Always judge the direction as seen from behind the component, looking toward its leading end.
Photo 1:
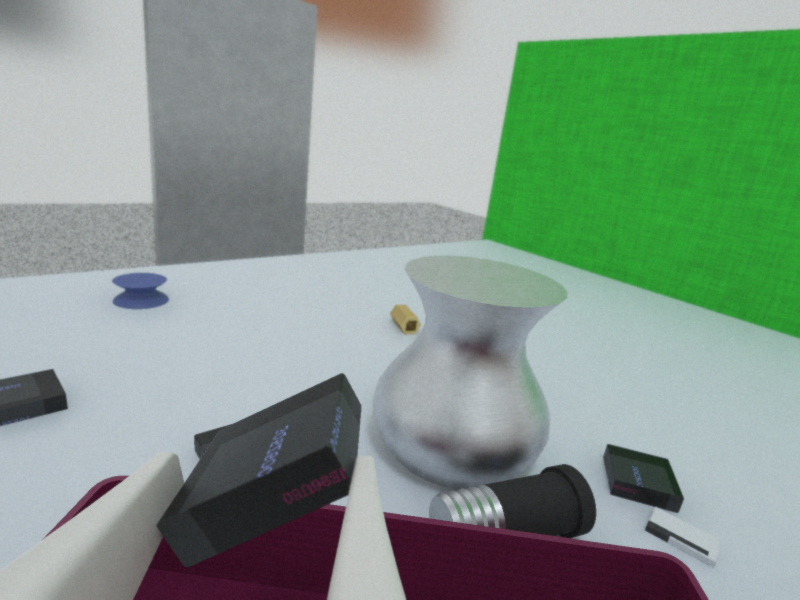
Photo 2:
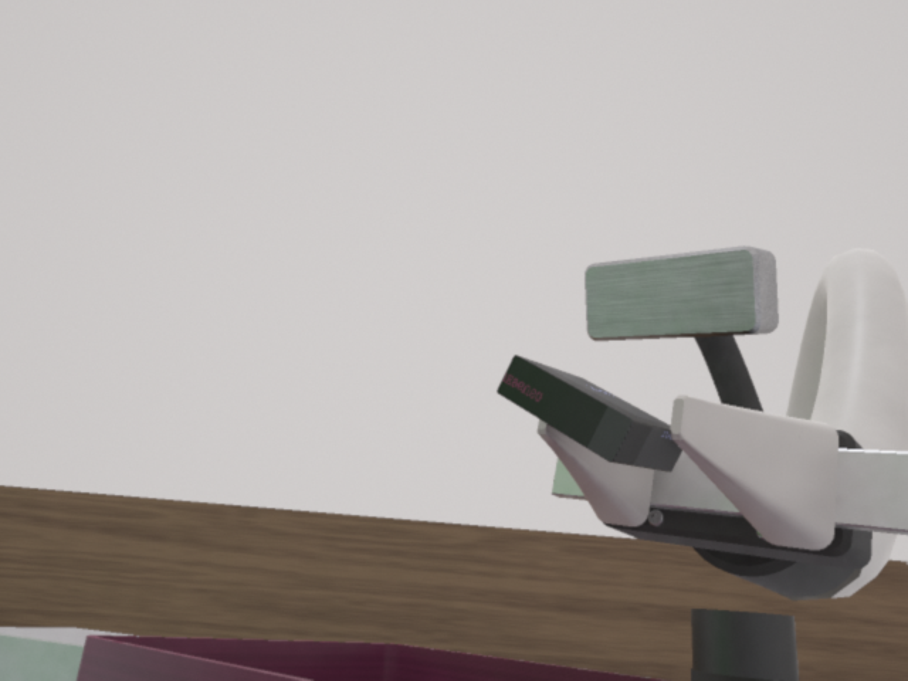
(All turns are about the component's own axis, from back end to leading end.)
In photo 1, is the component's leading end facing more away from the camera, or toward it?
Away
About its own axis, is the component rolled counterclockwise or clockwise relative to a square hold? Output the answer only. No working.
Counterclockwise
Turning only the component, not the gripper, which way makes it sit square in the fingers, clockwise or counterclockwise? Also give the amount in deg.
26 degrees clockwise
